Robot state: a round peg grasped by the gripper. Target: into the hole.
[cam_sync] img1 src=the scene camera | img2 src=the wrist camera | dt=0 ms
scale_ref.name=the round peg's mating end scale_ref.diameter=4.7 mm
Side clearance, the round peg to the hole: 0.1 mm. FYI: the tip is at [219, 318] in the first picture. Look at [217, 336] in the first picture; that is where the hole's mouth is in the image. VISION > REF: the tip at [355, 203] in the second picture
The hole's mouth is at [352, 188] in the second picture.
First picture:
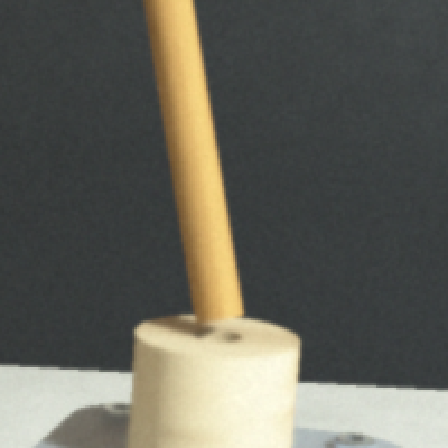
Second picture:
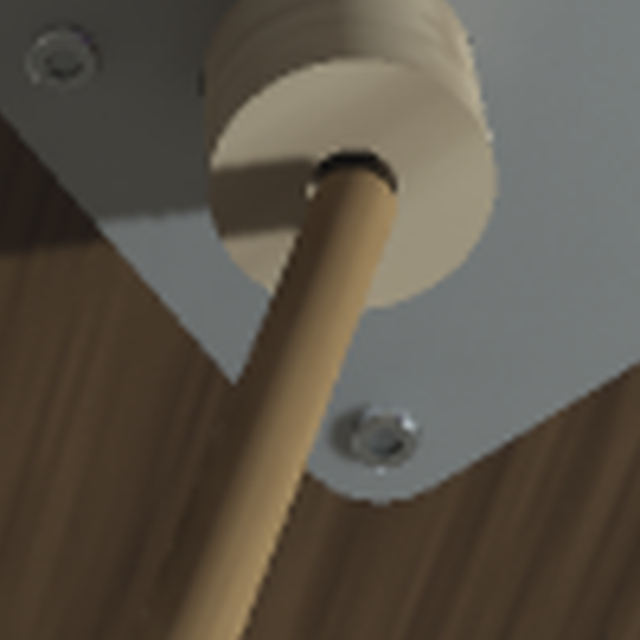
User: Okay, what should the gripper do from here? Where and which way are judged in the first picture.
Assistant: Swing the round peg's tail end 13.6 degrees to the right and 8.8 degrees toward the viewer, pivoting on its tip. Then push it straight in.
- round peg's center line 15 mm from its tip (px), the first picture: [195, 168]
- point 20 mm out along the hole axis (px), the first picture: [232, 137]
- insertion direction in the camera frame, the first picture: [-0.08, 0.99, 0.10]
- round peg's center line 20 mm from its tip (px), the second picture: [272, 418]
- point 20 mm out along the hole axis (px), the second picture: [376, 381]
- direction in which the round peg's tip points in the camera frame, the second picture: [0.30, -0.41, 0.86]
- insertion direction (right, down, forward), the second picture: [0.04, -0.35, 0.94]
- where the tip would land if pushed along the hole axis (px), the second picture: [353, 188]
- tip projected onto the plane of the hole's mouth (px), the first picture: [218, 336]
